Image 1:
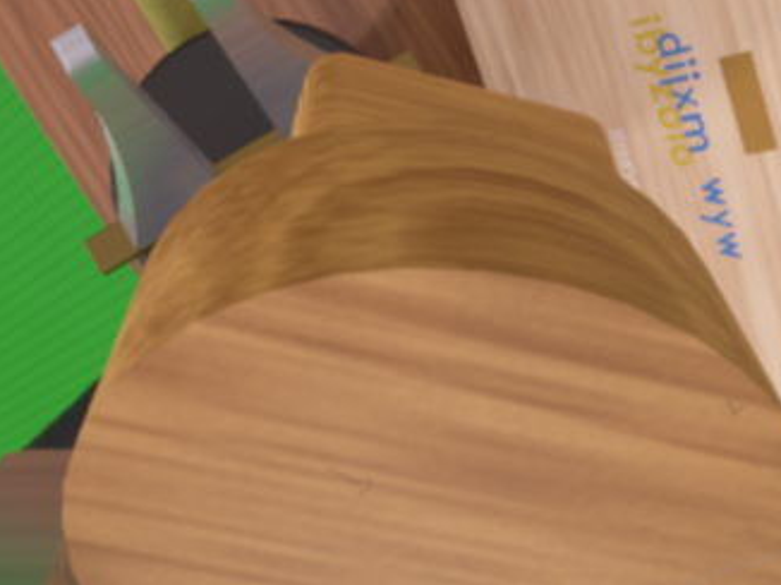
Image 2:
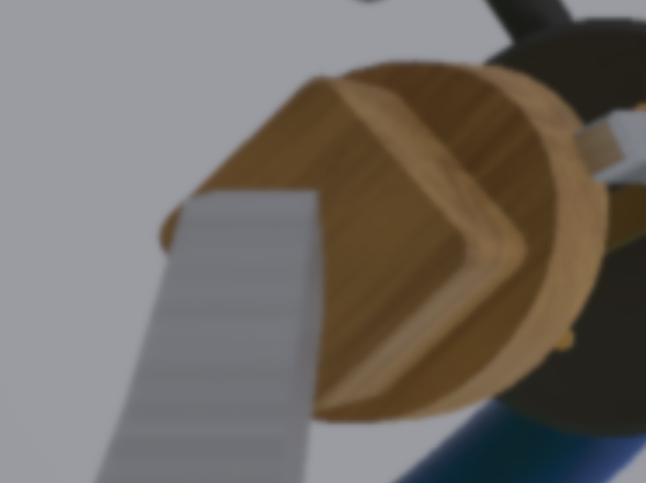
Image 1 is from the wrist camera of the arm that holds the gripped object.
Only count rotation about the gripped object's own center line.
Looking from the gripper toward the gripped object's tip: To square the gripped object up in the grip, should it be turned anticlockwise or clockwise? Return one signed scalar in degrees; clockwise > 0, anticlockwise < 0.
-16.9

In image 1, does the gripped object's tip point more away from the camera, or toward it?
away

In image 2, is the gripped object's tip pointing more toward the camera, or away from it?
toward

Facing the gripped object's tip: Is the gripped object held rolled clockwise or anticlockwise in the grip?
anticlockwise

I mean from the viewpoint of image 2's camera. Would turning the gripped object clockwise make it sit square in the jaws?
yes
